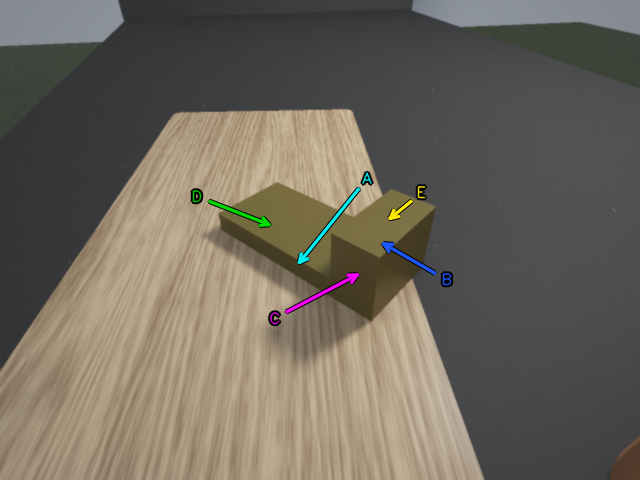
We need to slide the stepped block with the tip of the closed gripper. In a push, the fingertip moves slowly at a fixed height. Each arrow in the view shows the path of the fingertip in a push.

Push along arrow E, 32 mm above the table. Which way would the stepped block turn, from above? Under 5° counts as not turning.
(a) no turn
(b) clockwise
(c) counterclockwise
b
